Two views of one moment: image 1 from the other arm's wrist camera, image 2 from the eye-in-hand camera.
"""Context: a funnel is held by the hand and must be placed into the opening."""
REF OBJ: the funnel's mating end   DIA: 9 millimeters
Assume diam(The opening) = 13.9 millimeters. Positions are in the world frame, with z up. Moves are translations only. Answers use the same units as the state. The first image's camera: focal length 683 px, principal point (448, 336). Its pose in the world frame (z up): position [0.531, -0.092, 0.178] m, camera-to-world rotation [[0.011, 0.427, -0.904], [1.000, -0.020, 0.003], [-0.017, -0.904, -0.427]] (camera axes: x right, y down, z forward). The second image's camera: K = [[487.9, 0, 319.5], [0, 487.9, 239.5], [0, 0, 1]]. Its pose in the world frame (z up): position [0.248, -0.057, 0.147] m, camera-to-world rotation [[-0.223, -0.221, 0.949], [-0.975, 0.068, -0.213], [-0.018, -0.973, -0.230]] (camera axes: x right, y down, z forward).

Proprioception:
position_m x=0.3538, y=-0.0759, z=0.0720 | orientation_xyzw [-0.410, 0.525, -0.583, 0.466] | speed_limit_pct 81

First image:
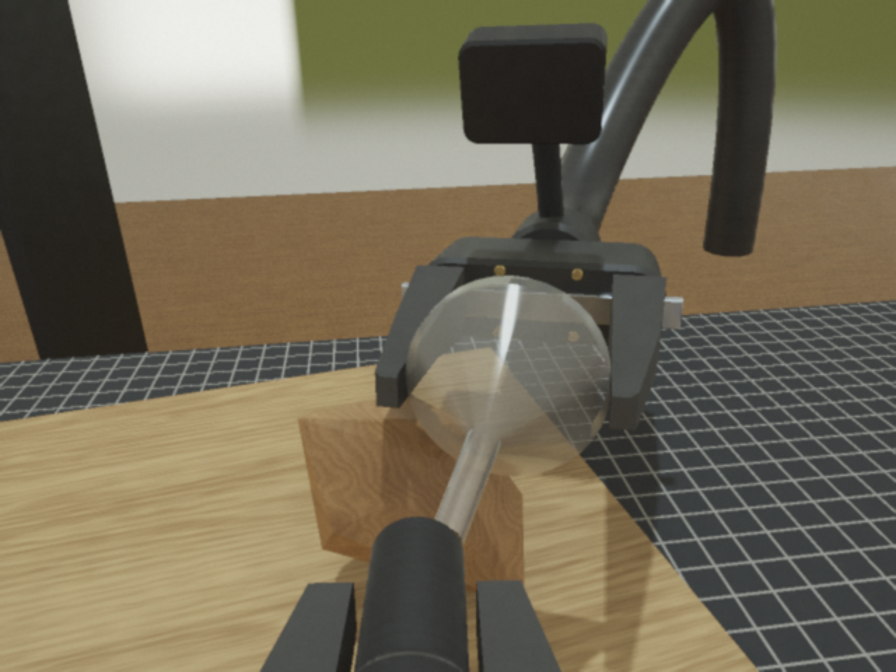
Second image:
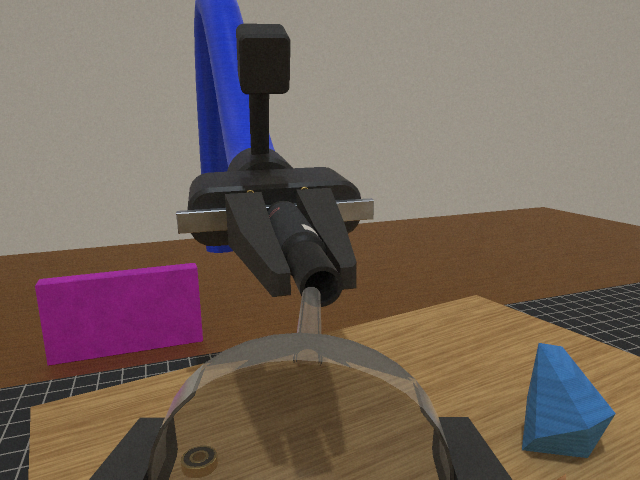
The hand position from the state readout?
x=0.3538, y=-0.0759, z=0.0720

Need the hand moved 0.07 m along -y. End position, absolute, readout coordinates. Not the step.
x=0.3538, y=-0.1459, z=0.0720

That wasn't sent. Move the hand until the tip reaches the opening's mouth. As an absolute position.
x=0.3587, y=-0.0812, z=0.0732
